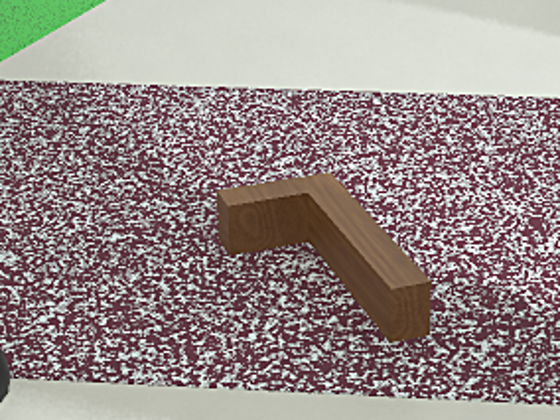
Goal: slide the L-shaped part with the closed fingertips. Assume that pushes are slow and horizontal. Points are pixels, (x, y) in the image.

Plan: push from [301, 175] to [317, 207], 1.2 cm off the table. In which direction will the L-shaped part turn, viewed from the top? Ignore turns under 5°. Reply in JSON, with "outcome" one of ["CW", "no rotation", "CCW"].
{"outcome": "no rotation"}

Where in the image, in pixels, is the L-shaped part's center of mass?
[333, 242]

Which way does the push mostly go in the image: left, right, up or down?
down
